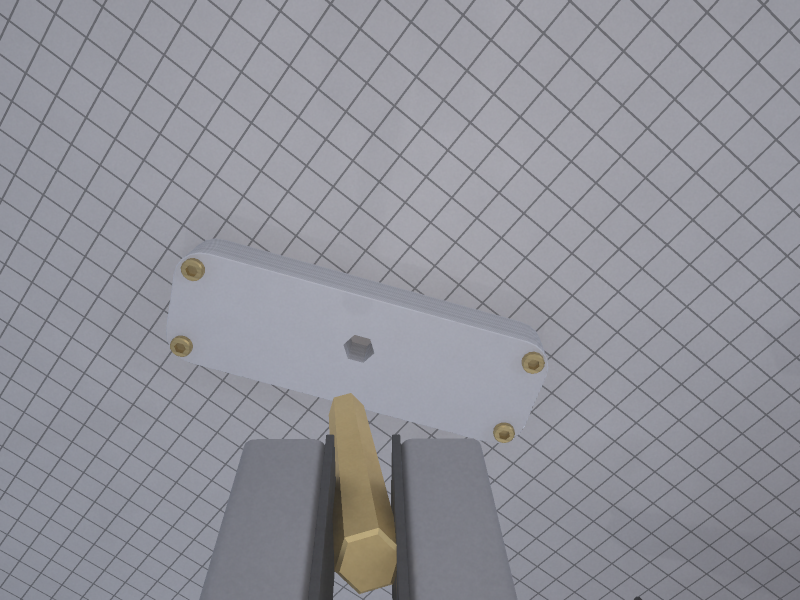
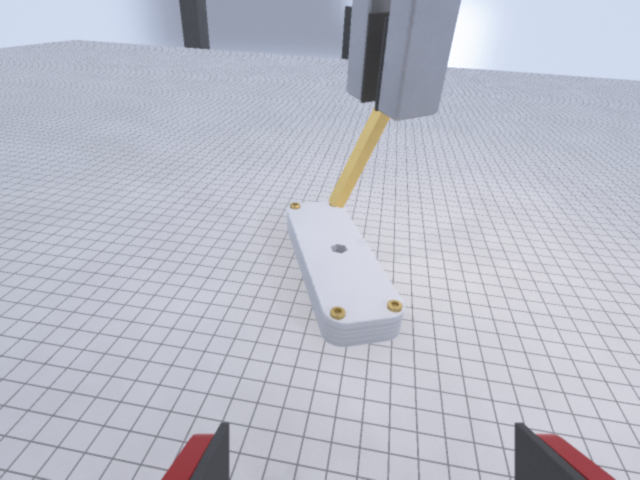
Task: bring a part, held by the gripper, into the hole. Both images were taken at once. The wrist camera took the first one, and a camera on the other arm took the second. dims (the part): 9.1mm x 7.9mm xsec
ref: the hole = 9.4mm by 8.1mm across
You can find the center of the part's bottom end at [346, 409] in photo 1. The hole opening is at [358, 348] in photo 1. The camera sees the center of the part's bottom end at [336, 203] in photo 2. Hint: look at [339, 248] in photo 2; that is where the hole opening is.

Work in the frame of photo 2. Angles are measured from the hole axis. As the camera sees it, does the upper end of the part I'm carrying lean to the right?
Yes
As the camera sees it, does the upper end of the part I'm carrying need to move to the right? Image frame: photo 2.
No
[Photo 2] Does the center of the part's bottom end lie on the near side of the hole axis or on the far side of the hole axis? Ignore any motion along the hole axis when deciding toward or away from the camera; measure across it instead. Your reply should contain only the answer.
near side
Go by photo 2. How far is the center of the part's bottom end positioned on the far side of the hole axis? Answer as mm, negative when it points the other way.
-1.7
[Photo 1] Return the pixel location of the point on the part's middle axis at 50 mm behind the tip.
[357, 483]
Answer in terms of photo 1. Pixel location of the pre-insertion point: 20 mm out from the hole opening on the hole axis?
[350, 384]
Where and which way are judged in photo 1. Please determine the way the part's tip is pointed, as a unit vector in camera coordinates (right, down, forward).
[-0.11, -0.08, 0.99]
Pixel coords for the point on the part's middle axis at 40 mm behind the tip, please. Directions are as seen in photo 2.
[374, 127]
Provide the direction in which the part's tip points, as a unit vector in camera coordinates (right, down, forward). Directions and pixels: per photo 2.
[-0.40, 0.78, 0.48]
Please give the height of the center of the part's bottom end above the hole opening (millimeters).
26.3 mm
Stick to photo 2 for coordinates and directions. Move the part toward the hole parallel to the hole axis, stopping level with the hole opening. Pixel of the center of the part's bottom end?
[332, 249]
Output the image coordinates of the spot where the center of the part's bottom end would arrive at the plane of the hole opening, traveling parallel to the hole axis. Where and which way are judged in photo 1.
[358, 359]
